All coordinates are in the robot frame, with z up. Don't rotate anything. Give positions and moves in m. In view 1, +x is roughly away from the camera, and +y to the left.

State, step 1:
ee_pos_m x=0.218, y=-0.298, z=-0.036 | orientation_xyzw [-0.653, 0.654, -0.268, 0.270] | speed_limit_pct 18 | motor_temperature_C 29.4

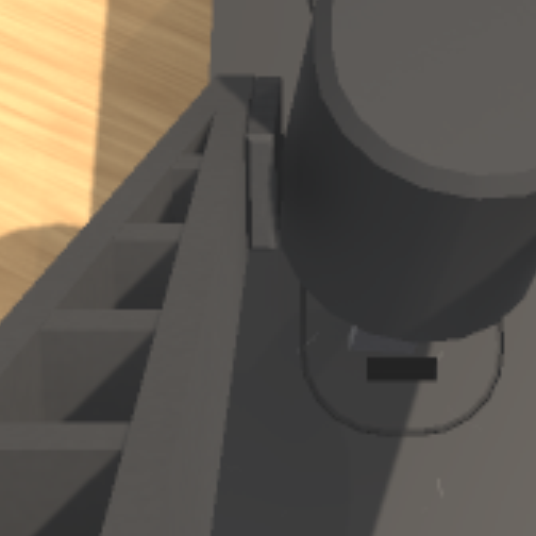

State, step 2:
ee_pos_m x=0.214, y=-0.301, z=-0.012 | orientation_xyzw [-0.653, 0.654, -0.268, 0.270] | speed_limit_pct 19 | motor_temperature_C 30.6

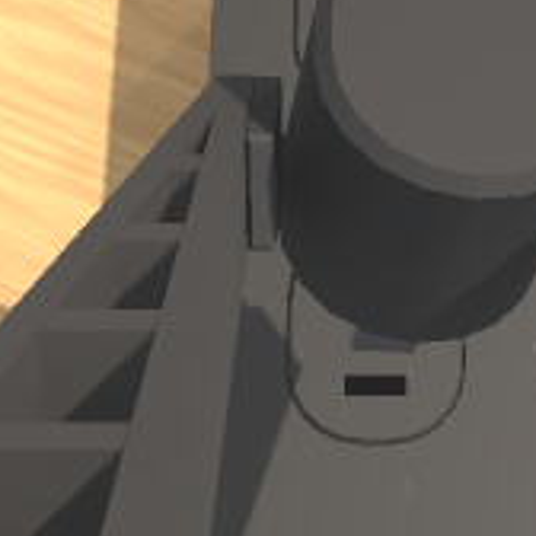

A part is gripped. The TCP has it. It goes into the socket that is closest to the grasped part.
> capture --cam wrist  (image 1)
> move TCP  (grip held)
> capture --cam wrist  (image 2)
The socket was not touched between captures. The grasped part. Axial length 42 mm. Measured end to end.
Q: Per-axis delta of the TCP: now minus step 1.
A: x=-0.004, y=-0.003, z=0.024
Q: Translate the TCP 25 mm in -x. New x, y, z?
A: x=0.189, y=-0.301, z=-0.012
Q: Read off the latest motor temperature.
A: 30.6 C
